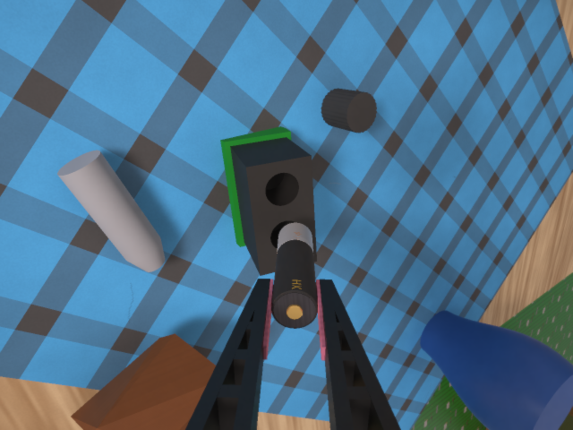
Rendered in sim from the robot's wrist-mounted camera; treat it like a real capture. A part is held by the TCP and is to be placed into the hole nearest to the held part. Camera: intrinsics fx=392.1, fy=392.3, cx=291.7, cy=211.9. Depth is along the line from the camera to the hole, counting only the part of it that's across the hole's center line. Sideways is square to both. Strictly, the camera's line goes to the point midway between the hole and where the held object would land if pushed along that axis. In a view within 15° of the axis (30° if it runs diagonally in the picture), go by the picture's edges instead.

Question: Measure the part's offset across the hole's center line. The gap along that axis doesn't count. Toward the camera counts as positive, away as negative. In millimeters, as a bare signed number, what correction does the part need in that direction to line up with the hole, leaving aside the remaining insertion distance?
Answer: -4.2
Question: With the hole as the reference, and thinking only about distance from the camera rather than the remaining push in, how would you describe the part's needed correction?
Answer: Further from the camera
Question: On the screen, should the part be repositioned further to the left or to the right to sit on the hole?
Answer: It should be repositioned further to the left.
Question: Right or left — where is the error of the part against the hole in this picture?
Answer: Right
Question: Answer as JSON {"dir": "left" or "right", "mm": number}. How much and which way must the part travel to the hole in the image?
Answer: {"dir": "left", "mm": 2.6}
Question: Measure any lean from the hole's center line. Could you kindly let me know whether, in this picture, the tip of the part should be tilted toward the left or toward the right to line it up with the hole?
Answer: The tip should be tilted toward the left.
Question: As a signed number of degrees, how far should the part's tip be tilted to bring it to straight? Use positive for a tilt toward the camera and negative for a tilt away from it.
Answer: +12°
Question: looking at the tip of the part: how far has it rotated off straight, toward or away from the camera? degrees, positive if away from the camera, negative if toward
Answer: +12°
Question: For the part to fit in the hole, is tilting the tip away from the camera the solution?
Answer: No
